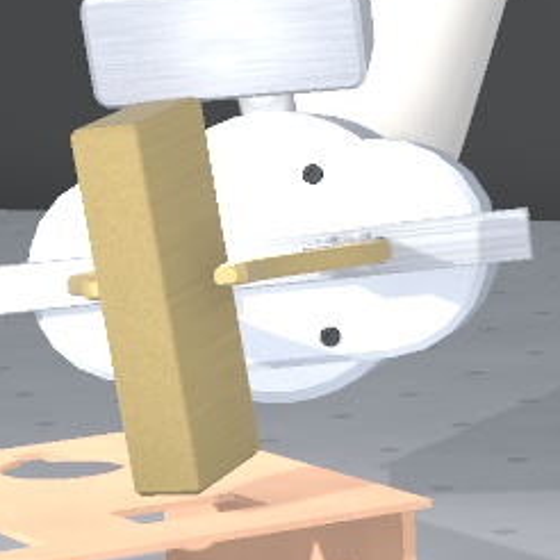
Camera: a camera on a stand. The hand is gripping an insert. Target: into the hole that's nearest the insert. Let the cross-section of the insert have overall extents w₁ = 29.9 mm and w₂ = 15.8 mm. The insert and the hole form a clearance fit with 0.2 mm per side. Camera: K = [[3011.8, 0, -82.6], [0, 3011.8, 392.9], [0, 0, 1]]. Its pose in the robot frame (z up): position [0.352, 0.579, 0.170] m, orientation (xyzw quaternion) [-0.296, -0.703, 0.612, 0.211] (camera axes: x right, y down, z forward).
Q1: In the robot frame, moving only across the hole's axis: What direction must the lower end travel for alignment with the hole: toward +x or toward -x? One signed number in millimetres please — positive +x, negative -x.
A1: 2.9
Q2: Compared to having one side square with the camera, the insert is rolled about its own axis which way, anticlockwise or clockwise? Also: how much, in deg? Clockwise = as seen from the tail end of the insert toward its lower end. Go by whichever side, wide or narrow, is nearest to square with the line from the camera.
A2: clockwise, 29°
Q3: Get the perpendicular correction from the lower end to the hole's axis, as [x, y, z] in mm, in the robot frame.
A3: [2.9, -1.0, 0.0]
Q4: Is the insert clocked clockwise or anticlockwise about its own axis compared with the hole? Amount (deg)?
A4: anticlockwise, 34°
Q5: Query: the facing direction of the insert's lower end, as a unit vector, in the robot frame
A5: [-0.13, 0.04, -0.99]
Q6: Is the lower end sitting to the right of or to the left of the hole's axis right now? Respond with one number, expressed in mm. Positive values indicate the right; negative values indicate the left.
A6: 2.7
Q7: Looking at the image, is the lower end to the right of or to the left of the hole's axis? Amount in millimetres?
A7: right, 2.7 mm
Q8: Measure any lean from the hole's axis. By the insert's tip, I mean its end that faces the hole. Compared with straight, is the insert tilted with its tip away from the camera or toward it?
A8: It's tilted with its tip away from the camera.
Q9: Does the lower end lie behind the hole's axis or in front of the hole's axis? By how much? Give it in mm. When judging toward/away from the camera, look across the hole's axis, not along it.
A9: Unclear from this view: somewhere between 0.0 mm and 10.0 mm behind. A closer look or another angle would help.
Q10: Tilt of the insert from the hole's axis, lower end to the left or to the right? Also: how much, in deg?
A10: right, 7°
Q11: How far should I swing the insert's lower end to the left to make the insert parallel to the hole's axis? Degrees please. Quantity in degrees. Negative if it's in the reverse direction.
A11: 7
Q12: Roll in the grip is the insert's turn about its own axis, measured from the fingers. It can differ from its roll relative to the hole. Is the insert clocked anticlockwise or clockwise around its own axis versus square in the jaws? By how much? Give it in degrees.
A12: clockwise, 17°
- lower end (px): [199, 475]
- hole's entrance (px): [188, 508]
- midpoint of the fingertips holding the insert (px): [162, 282]
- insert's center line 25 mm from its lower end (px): [179, 361]
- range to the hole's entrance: 63.9 cm
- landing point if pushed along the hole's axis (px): [201, 506]
